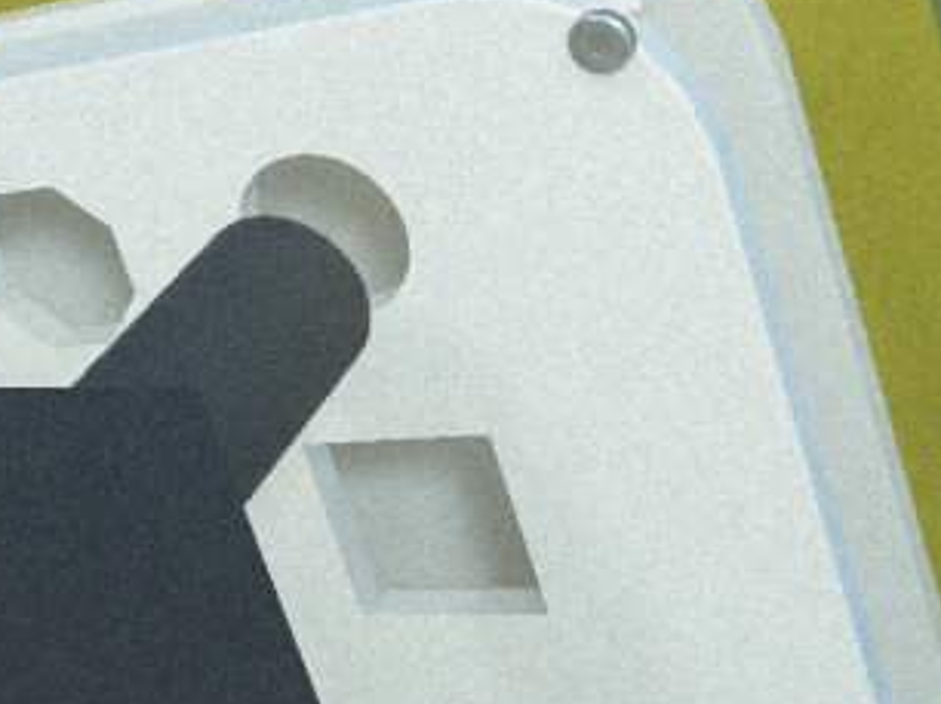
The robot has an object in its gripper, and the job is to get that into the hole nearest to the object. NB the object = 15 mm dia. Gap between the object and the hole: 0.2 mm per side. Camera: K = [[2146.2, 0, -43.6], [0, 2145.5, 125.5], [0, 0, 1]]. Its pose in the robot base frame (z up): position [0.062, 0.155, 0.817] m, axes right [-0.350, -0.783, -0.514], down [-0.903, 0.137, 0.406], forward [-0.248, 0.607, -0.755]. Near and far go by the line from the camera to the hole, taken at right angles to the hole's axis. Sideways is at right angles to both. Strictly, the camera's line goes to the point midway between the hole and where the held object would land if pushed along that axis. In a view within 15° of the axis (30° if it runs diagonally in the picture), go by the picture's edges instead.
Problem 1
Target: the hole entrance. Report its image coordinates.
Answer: (322, 236)

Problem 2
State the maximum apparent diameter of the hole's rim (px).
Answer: 185

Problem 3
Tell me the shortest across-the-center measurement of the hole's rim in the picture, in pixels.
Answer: 147

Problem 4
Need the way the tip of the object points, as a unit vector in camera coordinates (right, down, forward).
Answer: [0.51, -0.41, 0.76]

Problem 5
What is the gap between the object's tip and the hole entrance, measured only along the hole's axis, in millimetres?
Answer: 8

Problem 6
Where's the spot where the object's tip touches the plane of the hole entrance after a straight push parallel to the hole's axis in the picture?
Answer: (330, 243)

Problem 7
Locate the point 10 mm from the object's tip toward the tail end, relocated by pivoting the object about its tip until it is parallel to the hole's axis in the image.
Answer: (241, 347)

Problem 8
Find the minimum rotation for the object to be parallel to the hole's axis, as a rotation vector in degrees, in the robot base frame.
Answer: [0, 0, 0]

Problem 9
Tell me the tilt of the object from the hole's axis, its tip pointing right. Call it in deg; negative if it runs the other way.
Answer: 0

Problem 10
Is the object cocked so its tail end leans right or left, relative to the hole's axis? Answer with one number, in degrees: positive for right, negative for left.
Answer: 0

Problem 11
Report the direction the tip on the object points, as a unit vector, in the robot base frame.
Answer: [0.00, 0.00, -1.00]

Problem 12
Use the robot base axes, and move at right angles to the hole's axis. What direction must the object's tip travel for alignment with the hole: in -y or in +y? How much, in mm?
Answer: 1 mm +y

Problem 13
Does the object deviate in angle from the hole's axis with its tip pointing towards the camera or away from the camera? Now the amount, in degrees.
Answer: 0°

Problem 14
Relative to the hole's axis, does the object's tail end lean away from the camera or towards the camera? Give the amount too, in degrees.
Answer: 0°
